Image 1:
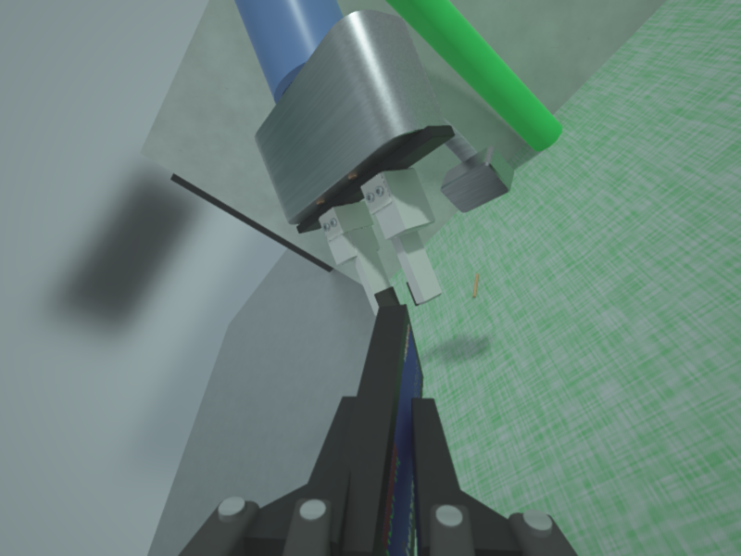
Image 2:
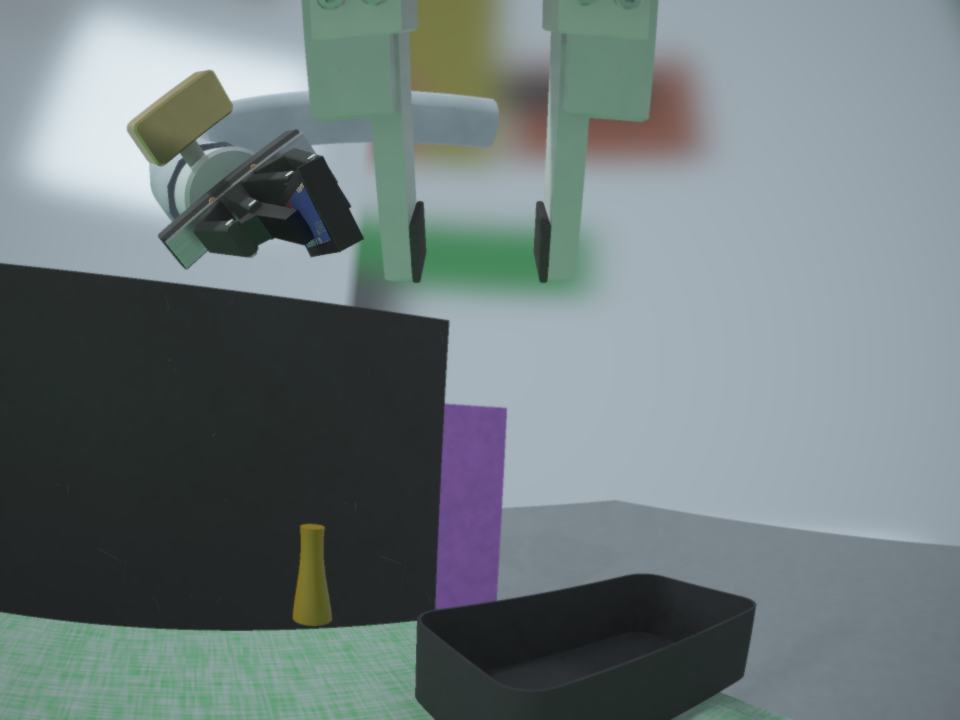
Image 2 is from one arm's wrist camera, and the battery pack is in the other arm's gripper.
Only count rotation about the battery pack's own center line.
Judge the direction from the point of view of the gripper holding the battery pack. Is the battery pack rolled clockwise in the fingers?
no
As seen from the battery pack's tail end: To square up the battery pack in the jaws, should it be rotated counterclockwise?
no
